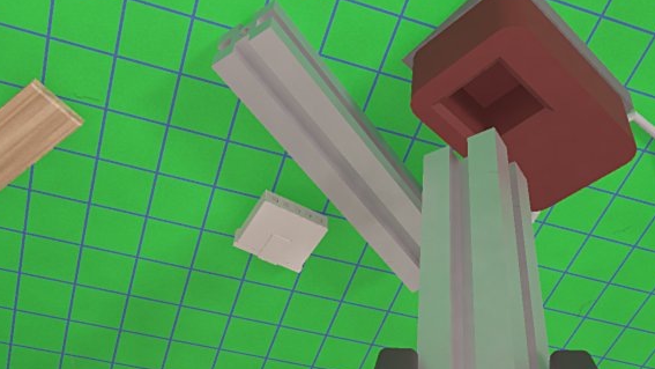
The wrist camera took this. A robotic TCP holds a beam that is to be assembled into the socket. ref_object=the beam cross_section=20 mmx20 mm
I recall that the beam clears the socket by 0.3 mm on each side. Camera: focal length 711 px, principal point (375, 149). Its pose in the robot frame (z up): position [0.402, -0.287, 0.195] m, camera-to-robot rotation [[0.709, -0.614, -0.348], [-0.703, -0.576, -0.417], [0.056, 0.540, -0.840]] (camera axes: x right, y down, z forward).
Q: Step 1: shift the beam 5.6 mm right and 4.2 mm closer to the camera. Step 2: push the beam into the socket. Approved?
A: Not yet. Twist the beam 14° counterclockwise, as seen from its back end. Then make that move, and slide it straight in.
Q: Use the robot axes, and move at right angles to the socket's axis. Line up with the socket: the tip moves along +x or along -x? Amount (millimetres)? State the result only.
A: 6.9 mm +x
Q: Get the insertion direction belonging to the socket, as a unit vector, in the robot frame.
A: [0.18, 0.00, -0.98]
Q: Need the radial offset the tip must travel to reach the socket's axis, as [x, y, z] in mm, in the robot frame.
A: [6.9, 0.1, 1.3]
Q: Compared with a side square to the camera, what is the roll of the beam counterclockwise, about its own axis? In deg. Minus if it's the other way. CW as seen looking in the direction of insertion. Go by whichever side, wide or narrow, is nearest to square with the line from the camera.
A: 24
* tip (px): (475, 167)
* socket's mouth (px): (492, 109)
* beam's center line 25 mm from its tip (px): (479, 238)
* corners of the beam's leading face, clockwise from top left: (423, 155), (494, 127), (526, 180), (458, 204)
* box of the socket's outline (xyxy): [440, 65, 545, 149]
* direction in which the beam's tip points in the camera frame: [0.07, -0.64, 0.76]
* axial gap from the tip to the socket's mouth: 19.3 mm
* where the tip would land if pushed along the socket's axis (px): (473, 122)
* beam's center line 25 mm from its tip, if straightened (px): (479, 238)
